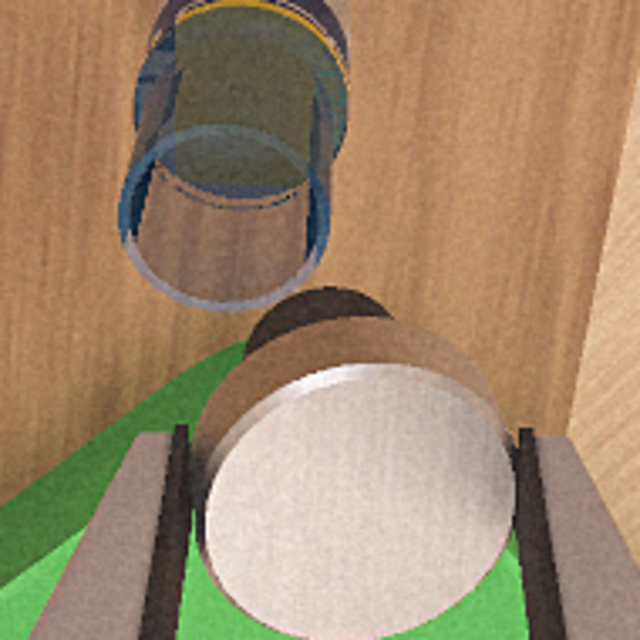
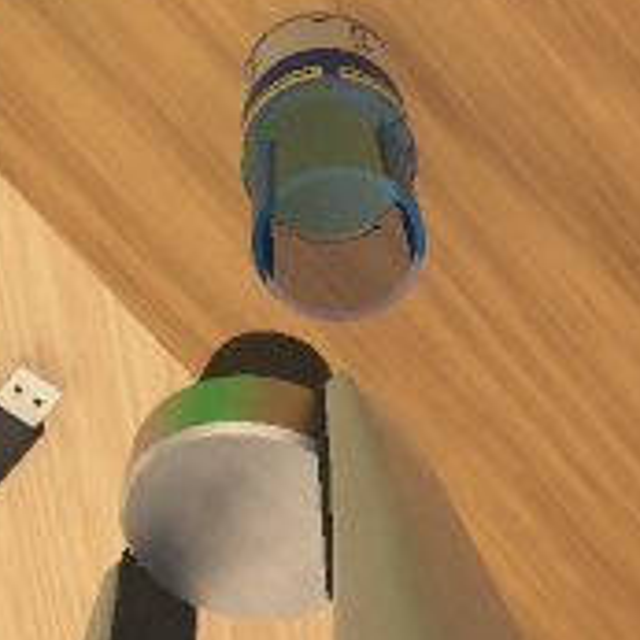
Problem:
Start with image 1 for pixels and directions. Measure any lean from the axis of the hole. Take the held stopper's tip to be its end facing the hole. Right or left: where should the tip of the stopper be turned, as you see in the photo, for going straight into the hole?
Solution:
right
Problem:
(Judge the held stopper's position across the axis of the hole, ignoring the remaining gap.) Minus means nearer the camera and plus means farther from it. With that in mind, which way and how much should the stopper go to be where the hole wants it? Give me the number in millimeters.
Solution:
-1 mm
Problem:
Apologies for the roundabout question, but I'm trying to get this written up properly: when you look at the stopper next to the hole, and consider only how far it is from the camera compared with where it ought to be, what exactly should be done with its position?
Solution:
Move it closer to the camera
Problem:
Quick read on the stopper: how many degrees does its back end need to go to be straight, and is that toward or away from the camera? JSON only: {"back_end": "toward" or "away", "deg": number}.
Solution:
{"back_end": "away", "deg": 1.6}
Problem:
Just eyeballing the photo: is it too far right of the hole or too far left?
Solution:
It's too far right.
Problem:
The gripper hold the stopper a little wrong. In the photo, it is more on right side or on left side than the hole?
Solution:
Right side
